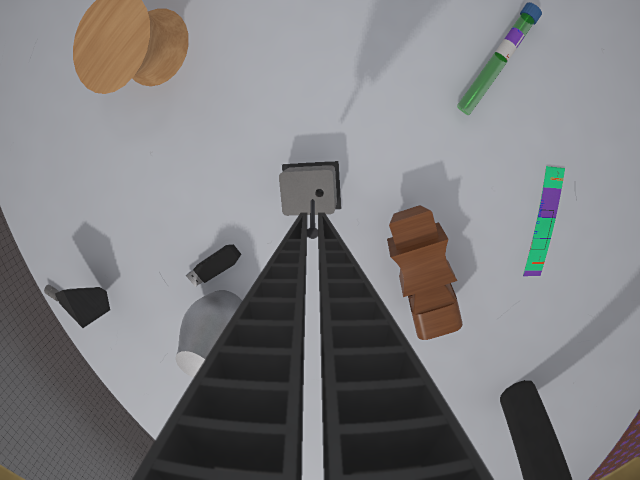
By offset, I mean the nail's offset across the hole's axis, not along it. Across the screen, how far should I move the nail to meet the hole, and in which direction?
2 mm to the right
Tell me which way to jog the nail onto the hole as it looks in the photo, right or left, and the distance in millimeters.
Right, 2 millimeters
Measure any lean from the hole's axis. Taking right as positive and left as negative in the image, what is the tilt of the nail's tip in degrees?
-8°
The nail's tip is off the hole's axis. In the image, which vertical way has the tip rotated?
Up
